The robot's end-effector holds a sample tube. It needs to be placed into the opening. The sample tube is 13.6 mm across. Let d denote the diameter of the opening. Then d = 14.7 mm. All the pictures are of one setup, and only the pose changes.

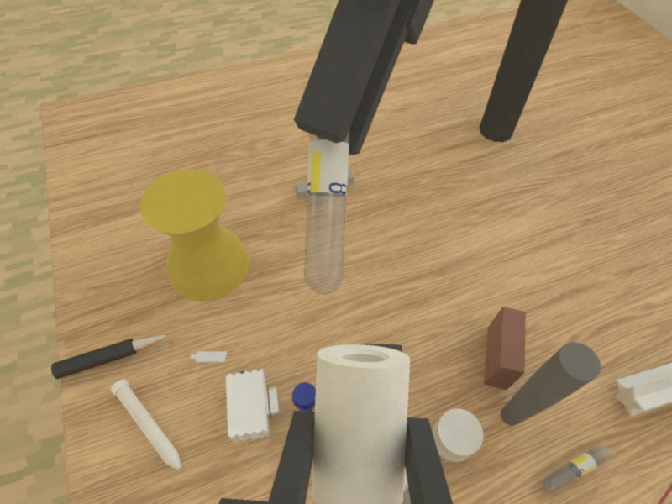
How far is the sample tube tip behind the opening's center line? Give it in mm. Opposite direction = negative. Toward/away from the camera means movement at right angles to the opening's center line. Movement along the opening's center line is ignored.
5.1
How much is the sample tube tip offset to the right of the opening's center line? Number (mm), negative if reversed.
-14.8

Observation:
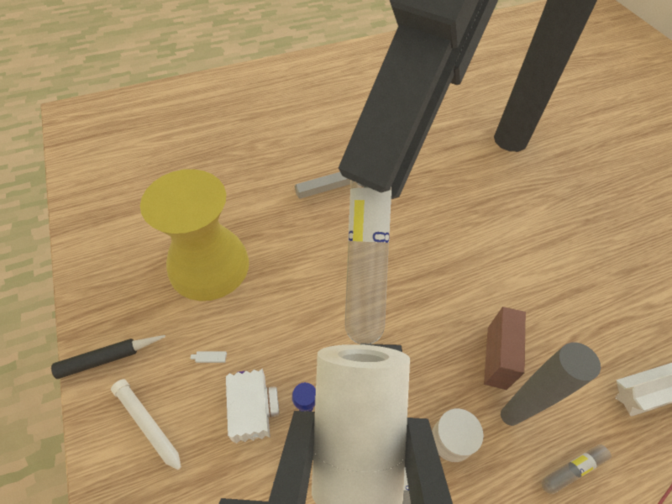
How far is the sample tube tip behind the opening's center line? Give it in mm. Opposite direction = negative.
0.0
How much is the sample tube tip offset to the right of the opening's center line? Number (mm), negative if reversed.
0.0

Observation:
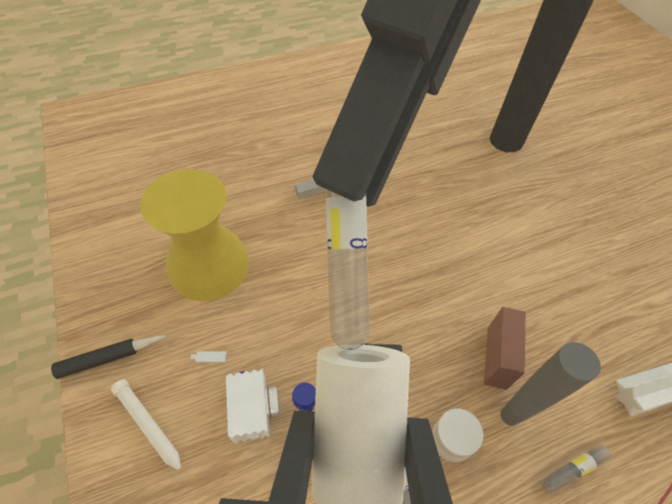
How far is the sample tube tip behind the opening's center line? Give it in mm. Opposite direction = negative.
2.1
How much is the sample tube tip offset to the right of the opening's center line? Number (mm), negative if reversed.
-4.5

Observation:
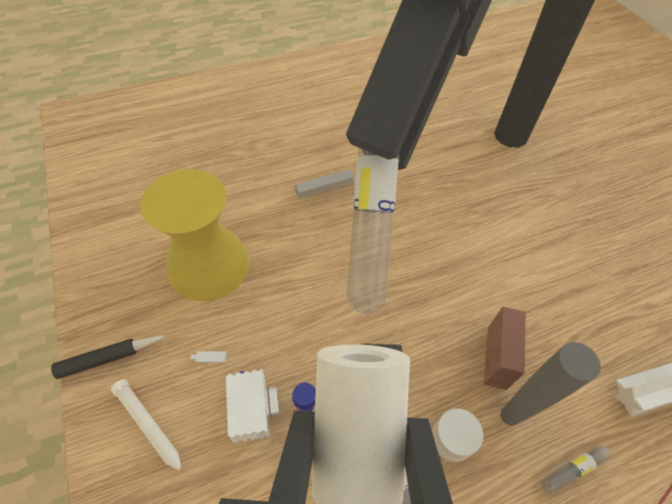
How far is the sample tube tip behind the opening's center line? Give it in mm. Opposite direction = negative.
0.1
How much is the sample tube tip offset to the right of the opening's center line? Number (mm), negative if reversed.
0.1

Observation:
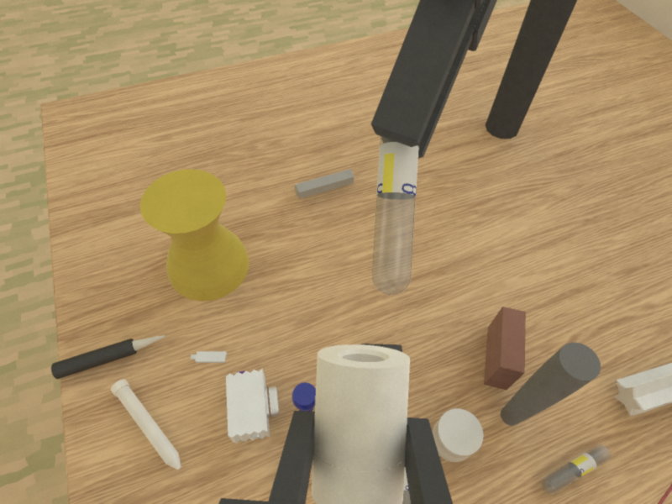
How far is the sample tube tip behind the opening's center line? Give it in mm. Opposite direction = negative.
5.4
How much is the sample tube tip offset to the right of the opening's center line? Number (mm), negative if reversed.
8.2

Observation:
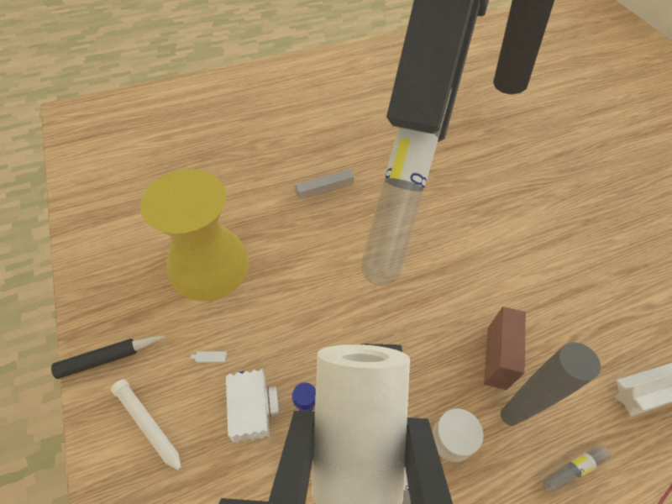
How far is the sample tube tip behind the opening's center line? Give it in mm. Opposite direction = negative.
-2.5
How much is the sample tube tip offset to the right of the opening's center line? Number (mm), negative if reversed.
3.2

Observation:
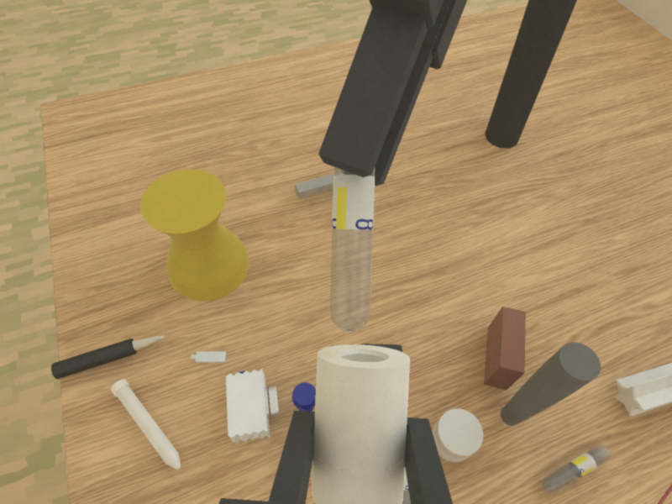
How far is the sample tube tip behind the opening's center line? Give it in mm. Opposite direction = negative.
1.0
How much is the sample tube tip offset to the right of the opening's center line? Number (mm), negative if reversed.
-5.1

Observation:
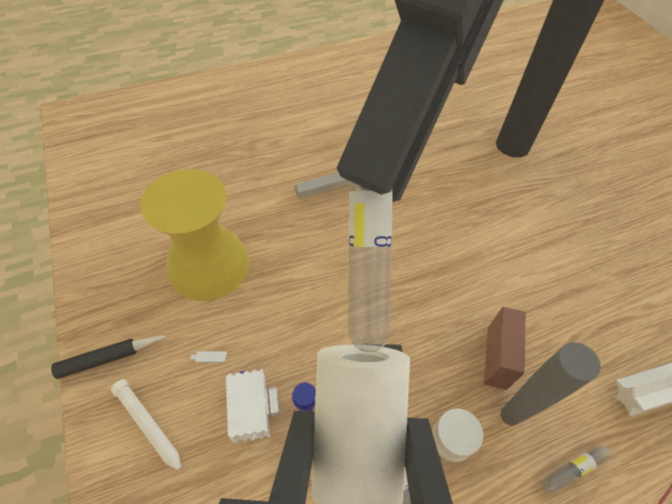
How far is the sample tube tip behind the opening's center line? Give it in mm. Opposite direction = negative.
-4.5
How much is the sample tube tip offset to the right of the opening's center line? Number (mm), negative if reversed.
1.7
